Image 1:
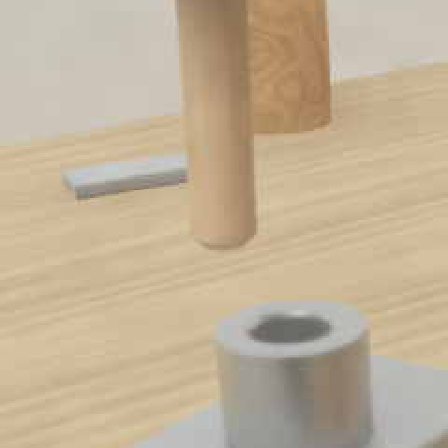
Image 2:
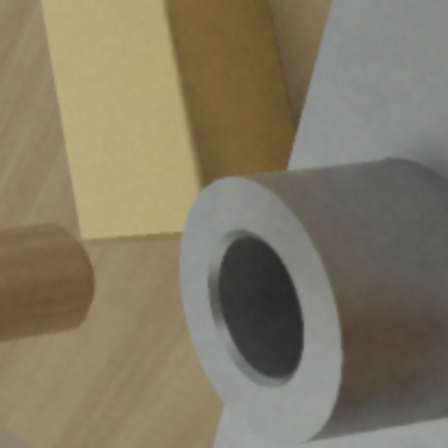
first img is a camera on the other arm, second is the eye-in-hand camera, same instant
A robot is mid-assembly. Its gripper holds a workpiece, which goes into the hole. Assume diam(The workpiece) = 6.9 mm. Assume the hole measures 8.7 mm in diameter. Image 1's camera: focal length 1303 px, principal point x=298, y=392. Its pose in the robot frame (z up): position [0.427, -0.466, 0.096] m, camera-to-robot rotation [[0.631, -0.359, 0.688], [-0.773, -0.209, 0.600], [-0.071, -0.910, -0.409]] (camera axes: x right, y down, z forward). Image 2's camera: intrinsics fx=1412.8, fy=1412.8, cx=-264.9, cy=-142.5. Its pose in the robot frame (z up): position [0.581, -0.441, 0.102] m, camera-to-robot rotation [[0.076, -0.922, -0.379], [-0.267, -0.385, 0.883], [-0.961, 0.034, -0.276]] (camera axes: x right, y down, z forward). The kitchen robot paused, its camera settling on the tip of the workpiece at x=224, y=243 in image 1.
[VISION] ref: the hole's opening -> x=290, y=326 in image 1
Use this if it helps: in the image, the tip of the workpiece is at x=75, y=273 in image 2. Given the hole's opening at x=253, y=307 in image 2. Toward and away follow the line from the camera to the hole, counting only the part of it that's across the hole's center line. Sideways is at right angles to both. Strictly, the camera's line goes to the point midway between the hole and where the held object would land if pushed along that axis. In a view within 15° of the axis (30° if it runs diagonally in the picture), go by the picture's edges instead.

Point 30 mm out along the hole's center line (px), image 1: x=267, y=36
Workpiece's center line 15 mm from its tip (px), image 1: x=216, y=100
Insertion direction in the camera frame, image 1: [0.07, 0.91, 0.41]
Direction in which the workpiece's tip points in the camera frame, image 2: [0.95, -0.04, 0.32]
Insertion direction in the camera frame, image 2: [0.96, -0.03, 0.28]
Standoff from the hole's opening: 8.6 mm
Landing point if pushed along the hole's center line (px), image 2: x=188, y=258
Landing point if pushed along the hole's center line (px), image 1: x=231, y=320

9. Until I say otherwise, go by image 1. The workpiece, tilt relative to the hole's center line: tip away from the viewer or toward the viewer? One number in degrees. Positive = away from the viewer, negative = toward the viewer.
1

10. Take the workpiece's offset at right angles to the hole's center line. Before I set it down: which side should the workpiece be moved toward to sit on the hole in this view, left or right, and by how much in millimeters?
Right, 6.2 millimeters

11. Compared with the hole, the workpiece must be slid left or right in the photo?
Right

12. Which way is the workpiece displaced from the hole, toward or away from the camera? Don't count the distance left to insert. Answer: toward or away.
away

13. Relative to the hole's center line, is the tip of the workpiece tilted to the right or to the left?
Left

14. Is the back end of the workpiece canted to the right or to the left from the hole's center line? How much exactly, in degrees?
Right, 3°

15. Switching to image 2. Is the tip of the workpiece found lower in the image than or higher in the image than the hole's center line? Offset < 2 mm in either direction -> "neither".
Higher

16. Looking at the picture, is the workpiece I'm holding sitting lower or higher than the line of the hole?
higher
